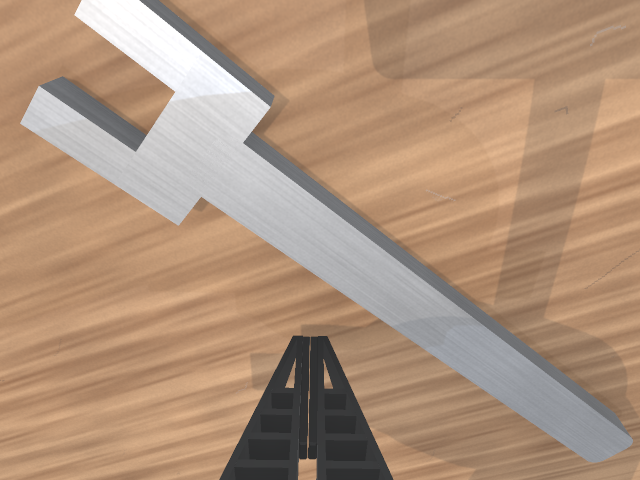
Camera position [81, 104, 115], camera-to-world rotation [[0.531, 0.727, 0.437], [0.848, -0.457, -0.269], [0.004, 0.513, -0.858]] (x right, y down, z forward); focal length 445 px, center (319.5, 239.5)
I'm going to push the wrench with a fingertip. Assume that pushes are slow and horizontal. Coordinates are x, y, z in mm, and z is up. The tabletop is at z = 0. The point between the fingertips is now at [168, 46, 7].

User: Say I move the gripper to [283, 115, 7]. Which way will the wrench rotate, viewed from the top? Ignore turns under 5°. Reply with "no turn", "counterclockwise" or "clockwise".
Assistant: no turn

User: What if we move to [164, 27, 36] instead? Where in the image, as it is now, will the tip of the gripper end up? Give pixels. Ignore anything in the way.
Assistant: [242, 435]

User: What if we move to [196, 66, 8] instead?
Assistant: [402, 374]

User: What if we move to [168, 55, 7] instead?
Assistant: [333, 332]

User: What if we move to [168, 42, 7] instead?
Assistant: [298, 348]
